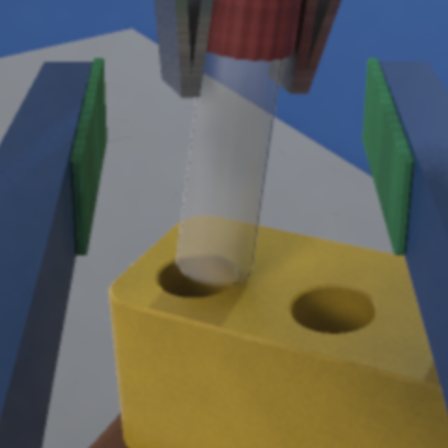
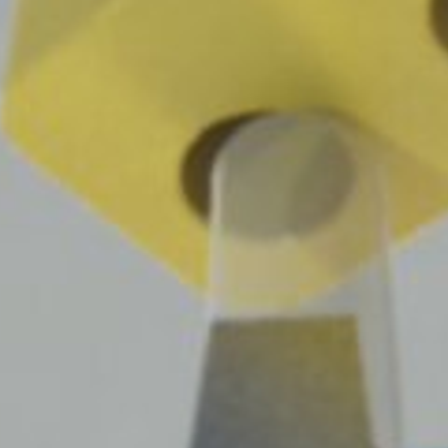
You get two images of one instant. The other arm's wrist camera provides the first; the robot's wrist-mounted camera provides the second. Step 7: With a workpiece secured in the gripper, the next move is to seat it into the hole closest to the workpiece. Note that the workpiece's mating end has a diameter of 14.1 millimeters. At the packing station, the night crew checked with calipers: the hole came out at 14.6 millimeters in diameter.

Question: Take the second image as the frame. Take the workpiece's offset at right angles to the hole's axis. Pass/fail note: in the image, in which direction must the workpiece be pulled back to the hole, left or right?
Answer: Left
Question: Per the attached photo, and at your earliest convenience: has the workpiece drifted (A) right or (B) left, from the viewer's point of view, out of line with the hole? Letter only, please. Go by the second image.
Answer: A
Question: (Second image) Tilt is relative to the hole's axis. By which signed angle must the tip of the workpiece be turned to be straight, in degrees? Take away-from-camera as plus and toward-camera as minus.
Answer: -10.3°
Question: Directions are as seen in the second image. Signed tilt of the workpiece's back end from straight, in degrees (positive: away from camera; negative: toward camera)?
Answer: -10.3°
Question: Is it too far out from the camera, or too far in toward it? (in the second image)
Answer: Too far in toward the camera, 2 mm.
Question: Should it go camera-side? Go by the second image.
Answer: No.
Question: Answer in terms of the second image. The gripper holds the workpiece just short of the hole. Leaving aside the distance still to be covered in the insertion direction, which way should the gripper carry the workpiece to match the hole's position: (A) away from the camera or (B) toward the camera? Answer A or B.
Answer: A
